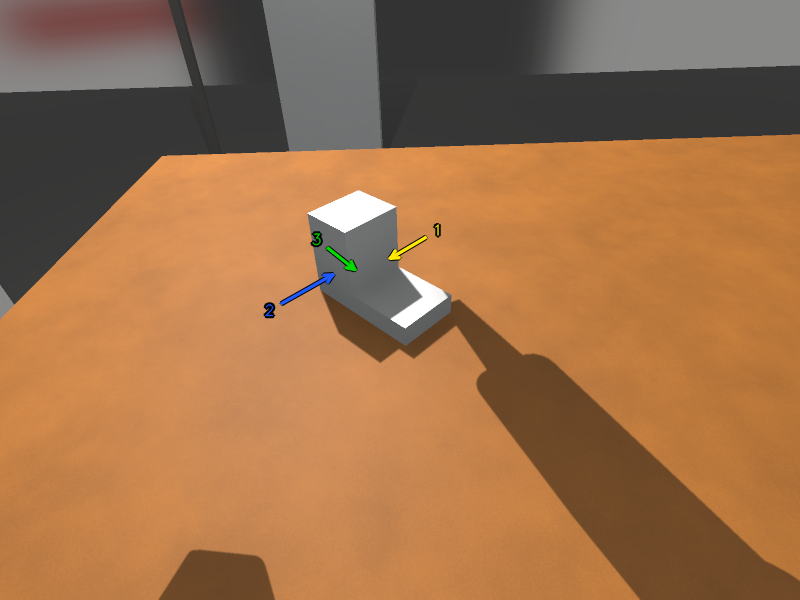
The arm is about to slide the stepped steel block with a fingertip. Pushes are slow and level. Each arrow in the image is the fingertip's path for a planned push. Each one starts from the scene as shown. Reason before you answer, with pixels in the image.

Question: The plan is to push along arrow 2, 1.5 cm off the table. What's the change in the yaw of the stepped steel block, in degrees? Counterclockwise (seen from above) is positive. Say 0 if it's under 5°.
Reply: Center of mass: (366, 263)
Path: (281, 303) to (332, 274)
Looking along the push, its line passes 1.5 cm left of the center of mass.
Pushing on the left turns it clockwise.
Answer: -16

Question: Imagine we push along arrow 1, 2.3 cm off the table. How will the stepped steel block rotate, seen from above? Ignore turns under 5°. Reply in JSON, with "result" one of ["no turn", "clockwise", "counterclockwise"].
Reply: Center of mass: (366, 263)
Path: (425, 237) to (390, 258)
Looking along the push, its line passes 0.7 cm left of the center of mass.
Pushing on the left turns it clockwise.
Answer: {"result": "clockwise"}
